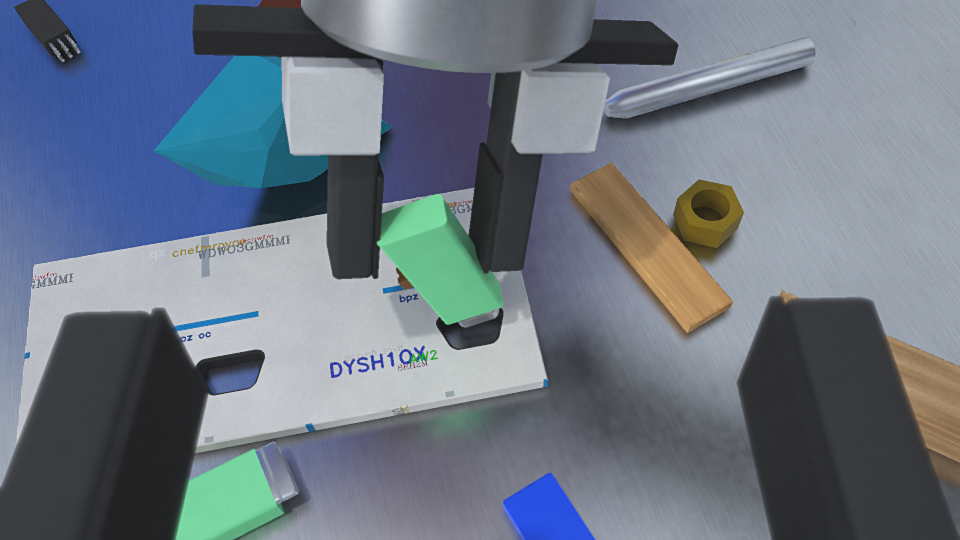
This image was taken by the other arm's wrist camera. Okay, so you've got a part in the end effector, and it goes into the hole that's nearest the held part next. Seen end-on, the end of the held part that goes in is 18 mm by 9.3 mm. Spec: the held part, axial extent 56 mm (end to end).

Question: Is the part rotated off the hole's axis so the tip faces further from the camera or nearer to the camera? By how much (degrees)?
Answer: further, 1°
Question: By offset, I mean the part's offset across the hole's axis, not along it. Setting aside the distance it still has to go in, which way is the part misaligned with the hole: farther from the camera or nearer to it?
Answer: Farther
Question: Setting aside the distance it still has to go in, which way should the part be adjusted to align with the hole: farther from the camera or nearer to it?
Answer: Nearer
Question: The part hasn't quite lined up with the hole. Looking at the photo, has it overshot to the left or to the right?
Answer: It has overshot to the right.
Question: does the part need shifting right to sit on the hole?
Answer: no
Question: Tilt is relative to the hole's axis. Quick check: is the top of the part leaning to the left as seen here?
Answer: Yes.
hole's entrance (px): [471, 328]
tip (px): [478, 310]
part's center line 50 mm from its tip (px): [418, 232]
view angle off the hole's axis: 27°
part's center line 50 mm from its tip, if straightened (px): [469, 220]
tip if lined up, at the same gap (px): [471, 320]
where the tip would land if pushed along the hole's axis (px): [478, 318]
